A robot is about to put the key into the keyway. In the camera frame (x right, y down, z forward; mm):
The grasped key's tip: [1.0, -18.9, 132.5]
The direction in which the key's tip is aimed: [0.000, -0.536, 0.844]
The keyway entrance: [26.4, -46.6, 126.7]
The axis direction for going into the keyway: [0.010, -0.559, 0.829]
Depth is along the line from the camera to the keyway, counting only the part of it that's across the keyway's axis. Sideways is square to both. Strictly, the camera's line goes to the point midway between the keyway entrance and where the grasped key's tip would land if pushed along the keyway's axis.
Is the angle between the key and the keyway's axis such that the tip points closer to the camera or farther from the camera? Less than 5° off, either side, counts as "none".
none
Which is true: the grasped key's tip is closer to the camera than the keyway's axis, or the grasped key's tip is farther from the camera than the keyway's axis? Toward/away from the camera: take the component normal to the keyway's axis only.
Farther
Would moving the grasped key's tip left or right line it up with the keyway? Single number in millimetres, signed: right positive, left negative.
31.3
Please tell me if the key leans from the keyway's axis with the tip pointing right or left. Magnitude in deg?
Left, 1°
